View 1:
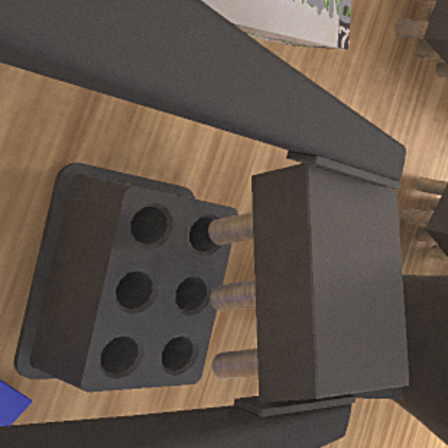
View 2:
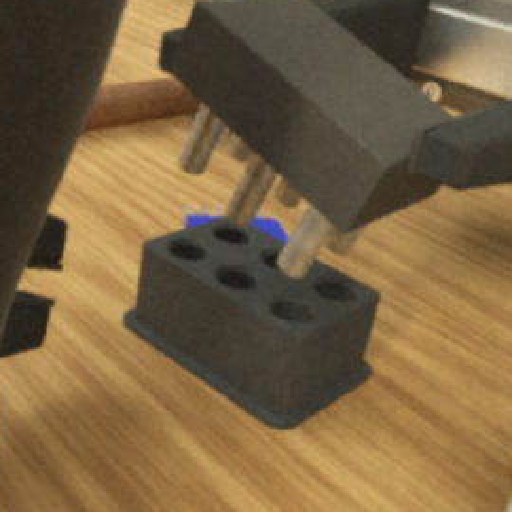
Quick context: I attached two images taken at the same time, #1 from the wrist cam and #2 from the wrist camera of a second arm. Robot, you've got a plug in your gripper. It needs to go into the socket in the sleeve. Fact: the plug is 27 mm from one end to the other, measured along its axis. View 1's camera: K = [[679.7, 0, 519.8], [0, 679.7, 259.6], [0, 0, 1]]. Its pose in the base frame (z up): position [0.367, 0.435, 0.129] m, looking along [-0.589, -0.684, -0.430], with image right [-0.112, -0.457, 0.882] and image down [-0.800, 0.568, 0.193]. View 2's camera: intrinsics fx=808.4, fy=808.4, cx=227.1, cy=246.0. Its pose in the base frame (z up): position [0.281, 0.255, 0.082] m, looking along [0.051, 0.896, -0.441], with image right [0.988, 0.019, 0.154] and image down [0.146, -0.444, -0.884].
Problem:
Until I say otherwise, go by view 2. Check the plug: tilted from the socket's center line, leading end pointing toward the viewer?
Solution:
No
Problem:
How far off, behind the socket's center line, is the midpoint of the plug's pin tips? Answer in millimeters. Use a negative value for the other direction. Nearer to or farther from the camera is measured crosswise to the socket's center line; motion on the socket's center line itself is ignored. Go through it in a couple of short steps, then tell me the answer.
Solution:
View 2: leading end at (263, 206), socket at (260, 268)
View 1: leading end at (247, 299), socket at (166, 292)
Let g be the gap along the axis, d the offset away from view 2's camera, and s the offset to the right in view 2
s ≈ -1.6 mm
In view 2 it looks 9.9 mm out along the axis: 0.89 g + 0.46 d = 9.9
In view 1 it looks 13.0 mm out along the axis: 0.63 g - 0.52 d - 0.58 s = 13.0
Solving: g = 14.2 mm, d = -6.0 mm
Answer: -6.0
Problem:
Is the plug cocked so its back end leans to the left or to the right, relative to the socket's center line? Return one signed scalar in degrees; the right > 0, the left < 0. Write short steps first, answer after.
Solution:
Leading end at (263, 206)
20 mm back along its center line: (318, 105)
If it were straight, that would be at (286, 85)
The difference has a component of 35.3 px to the right
At about 6.74 px/mm, that's 35.3 / 6.74 = 5.2 mm
Its back end leans asin(5.2 / 20) = 15° that way, so its leading end points to the left
Answer: 15
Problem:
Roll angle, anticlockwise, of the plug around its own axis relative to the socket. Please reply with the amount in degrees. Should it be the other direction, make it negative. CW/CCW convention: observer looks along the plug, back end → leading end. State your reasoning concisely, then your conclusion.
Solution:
Across its leading end, its midline runs from (209, 153) to (322, 262)
Matched to the socket, that would run from (210, 153) to (321, 263)
So it's rolled about 1° anticlockwise
Answer: 1
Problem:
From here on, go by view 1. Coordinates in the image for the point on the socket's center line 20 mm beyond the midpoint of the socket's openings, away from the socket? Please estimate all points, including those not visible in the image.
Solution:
(241, 317)
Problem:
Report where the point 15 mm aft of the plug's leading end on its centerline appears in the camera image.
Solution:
(309, 289)
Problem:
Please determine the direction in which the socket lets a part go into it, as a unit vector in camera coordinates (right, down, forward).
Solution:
[-0.88, -0.19, 0.43]
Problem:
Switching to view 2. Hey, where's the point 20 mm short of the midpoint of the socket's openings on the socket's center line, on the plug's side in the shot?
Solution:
(281, 162)
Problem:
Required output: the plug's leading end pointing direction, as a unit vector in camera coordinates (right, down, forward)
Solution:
[-0.38, 0.70, 0.60]
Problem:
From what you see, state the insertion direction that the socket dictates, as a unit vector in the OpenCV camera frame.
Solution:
[-0.15, 0.88, 0.44]
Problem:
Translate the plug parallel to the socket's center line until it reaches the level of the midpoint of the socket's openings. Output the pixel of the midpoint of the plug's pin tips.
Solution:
(248, 282)
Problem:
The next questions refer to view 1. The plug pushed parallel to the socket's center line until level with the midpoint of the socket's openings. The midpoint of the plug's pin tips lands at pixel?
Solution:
(195, 283)
